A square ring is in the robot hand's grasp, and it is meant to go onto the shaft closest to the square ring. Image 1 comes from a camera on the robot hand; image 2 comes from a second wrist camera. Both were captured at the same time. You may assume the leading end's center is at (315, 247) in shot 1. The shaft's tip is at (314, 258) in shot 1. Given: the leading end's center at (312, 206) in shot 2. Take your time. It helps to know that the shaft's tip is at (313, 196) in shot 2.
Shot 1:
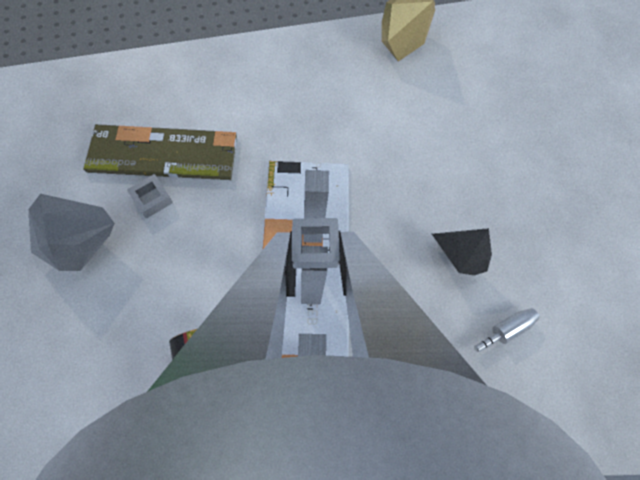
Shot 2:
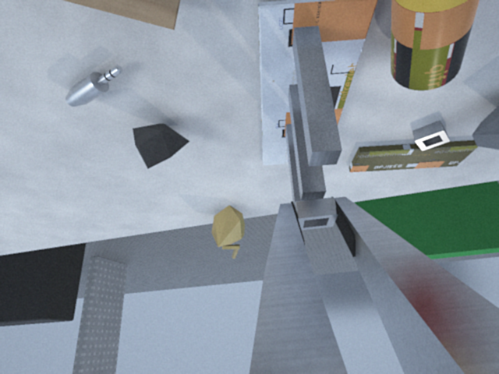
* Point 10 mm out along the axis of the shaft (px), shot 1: (315, 248)
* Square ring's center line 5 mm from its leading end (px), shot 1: (315, 242)
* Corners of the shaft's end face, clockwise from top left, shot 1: (302, 245), (328, 246), (327, 271), (301, 270)
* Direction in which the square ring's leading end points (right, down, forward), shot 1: [0.00, 0.36, 0.93]
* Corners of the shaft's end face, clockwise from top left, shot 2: (302, 192), (326, 191), (322, 200), (300, 201)
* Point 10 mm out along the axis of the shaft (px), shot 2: (316, 219)
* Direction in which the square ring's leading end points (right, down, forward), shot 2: [-0.08, -0.90, 0.42]
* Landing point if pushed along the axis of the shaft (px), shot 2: (311, 199)
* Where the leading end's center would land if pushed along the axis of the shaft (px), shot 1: (315, 249)
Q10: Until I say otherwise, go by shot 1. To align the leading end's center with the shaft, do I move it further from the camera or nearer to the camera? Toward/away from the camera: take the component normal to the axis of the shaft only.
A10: Nearer
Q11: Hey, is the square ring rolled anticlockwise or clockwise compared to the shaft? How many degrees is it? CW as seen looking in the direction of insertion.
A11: 2 deg anticlockwise
